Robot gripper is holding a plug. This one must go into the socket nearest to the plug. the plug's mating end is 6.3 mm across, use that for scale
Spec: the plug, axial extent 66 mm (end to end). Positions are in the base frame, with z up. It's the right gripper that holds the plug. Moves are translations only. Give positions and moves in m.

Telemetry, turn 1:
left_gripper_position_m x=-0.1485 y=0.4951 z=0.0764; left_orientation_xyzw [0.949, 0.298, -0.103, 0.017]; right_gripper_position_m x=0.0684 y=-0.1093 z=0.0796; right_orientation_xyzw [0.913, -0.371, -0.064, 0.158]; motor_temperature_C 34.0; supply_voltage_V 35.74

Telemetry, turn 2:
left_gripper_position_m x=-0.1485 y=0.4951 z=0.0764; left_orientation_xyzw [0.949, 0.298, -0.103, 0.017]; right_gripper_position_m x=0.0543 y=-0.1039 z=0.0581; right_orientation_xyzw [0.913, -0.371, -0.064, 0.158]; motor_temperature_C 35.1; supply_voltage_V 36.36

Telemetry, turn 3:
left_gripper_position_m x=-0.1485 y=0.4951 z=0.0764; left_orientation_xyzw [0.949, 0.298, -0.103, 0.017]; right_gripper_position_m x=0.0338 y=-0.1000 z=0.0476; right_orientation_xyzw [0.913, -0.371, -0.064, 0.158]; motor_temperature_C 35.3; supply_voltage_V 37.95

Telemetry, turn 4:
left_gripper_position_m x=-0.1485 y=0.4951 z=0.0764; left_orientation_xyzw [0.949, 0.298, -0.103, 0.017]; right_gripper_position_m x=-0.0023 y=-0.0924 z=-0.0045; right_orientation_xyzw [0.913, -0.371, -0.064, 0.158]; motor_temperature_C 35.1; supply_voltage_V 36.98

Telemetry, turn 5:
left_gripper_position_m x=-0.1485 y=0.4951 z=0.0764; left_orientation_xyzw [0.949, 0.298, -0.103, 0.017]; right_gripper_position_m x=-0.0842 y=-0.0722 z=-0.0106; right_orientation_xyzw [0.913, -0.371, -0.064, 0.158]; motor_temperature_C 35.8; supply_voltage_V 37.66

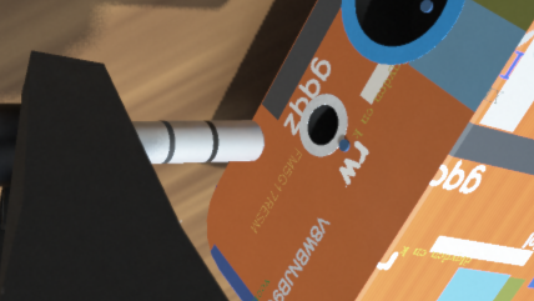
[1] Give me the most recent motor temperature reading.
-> 35.8 C

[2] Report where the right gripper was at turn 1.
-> x=0.0684 y=-0.1093 z=0.0796
